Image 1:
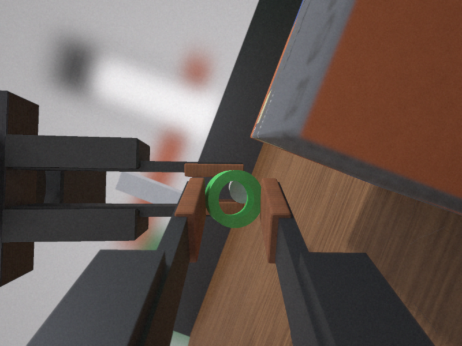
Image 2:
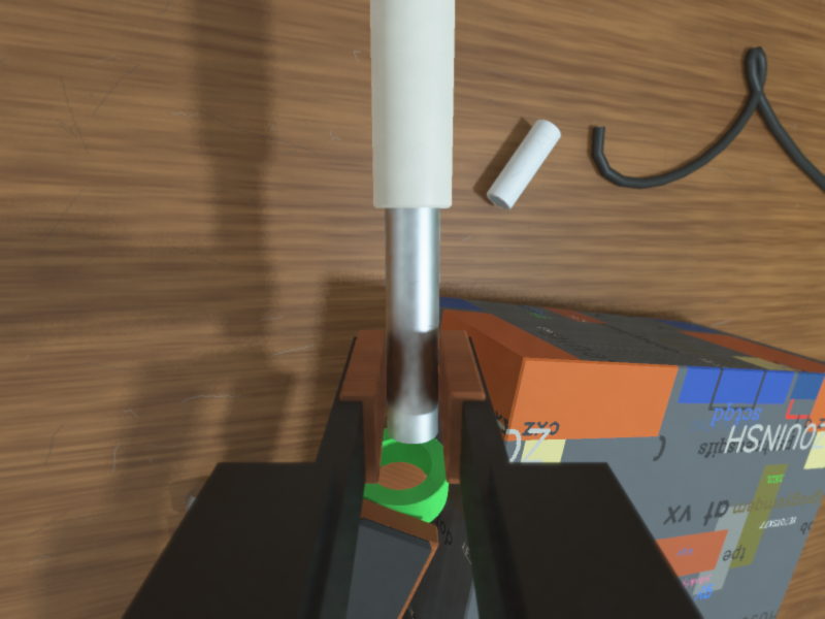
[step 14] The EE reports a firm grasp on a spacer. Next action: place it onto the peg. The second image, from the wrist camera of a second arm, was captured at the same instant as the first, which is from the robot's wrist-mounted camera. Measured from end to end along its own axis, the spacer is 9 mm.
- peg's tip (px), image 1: (242, 190)
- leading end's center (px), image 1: (230, 197)
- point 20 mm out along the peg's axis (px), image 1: (243, 191)
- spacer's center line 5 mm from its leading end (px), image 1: (233, 198)
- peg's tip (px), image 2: (412, 431)
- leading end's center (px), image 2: (399, 462)
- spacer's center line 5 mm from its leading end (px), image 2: (399, 475)
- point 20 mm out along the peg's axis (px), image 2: (412, 499)
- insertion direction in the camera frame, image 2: [0.00, -0.98, -0.21]
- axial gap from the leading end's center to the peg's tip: 5.6 mm
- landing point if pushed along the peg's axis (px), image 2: (399, 442)
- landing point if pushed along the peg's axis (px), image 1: (231, 196)
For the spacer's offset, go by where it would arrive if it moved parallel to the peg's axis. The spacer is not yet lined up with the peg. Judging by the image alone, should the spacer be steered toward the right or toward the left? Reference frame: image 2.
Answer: Toward the right
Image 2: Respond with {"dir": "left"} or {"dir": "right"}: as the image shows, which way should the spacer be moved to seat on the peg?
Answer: {"dir": "right"}
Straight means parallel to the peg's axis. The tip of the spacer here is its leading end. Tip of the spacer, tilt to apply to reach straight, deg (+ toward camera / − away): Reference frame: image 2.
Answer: -18°
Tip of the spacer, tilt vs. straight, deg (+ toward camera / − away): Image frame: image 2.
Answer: 18°
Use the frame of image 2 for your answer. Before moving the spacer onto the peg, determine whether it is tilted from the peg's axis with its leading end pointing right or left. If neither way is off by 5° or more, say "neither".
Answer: neither
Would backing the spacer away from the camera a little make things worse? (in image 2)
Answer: No
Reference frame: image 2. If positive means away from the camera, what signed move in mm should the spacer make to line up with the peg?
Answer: +5.7 mm
